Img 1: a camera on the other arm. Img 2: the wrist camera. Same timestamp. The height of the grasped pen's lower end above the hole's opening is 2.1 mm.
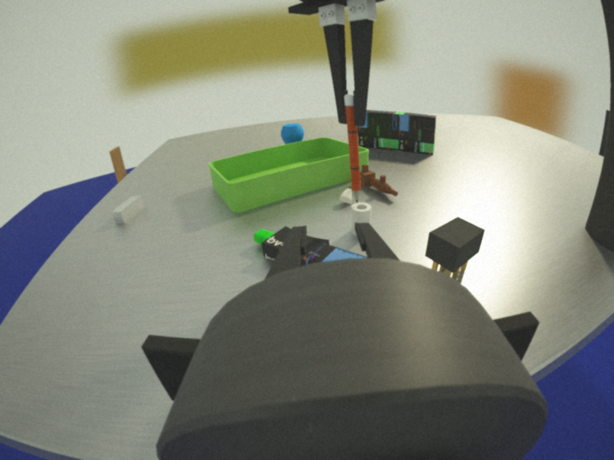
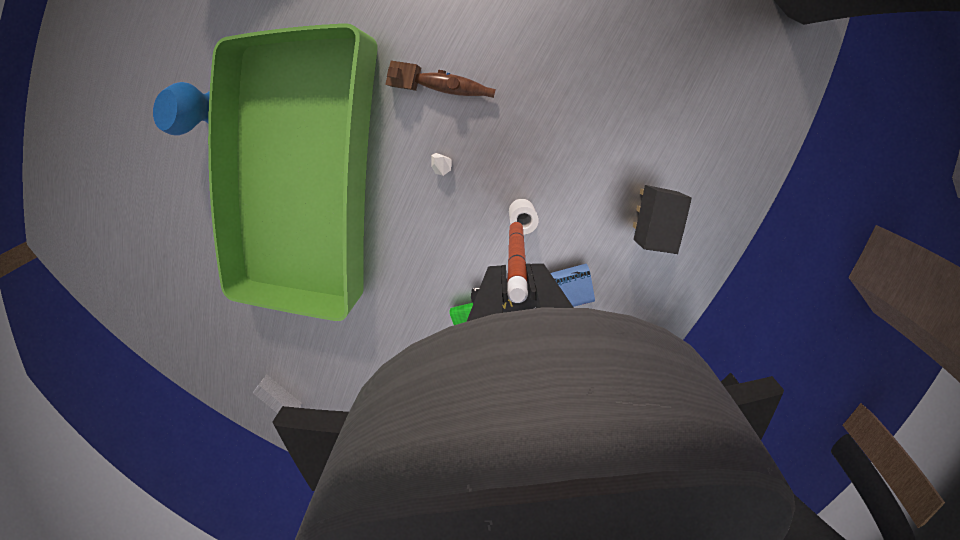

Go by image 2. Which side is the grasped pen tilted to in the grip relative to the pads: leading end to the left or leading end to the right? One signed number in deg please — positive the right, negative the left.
3
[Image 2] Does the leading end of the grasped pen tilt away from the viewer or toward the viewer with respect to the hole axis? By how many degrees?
Toward, 1 deg
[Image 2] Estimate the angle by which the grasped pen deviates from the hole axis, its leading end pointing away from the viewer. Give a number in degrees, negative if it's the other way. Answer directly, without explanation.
-1
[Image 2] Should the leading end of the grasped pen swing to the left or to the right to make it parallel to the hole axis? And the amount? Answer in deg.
Left, 3 deg
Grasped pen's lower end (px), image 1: (357, 202)
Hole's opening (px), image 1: (361, 206)
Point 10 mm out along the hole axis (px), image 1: (361, 196)
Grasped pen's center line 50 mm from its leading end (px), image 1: (353, 146)
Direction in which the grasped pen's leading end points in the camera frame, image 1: [0.12, 0.86, 0.49]
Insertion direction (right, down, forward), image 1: [0.07, 0.86, 0.51]
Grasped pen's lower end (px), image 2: (516, 221)
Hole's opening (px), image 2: (524, 220)
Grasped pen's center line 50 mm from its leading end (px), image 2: (516, 253)
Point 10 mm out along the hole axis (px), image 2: (525, 225)
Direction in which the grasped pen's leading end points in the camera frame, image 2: [0.07, -0.42, 0.91]
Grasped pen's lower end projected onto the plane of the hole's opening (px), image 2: (515, 220)
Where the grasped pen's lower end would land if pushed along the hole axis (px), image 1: (357, 205)
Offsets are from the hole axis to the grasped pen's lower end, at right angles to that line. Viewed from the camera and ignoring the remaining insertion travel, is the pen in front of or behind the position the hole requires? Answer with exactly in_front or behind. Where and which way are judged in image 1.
behind
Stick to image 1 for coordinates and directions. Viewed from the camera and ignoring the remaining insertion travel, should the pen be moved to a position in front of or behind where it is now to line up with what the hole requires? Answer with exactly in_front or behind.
in_front
